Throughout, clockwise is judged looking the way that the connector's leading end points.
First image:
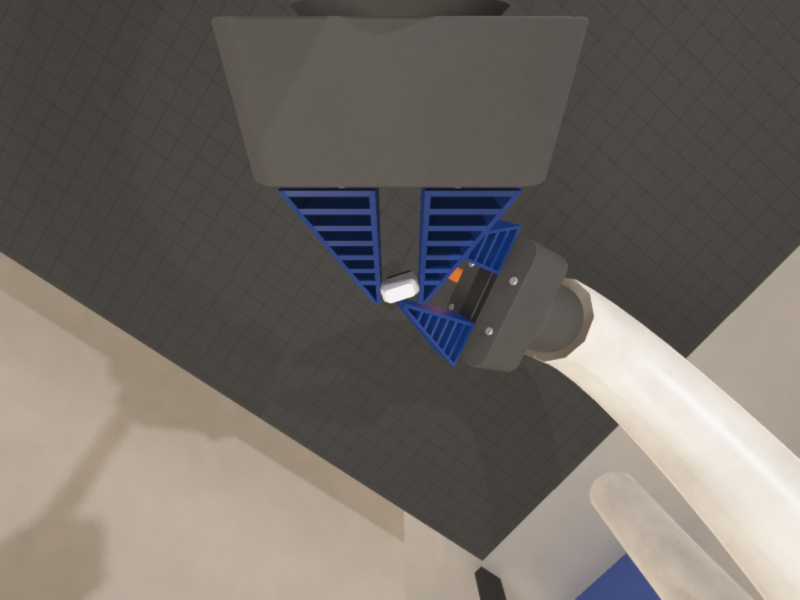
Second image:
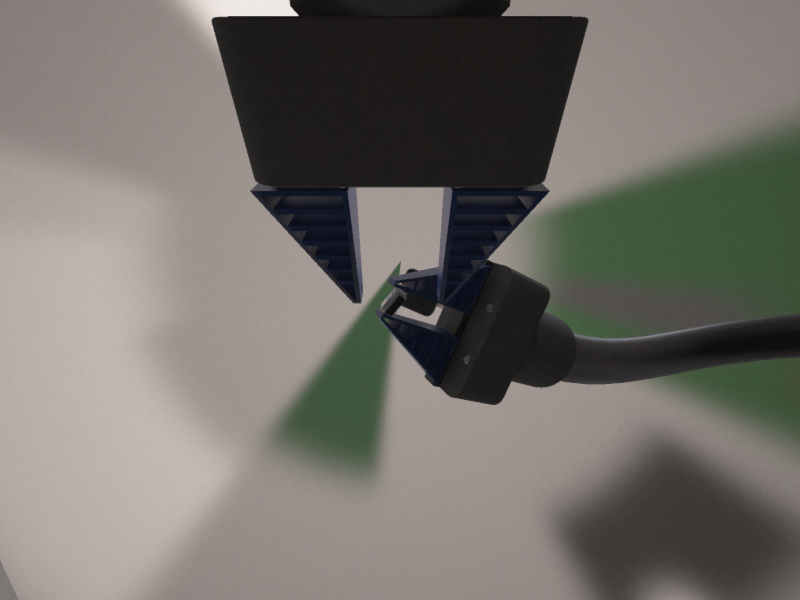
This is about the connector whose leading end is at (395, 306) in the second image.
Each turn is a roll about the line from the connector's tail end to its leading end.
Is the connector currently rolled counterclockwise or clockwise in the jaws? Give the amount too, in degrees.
Counterclockwise, 18 deg

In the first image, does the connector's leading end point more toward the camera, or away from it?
Away

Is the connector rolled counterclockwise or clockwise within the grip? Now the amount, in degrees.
Counterclockwise, 18 deg
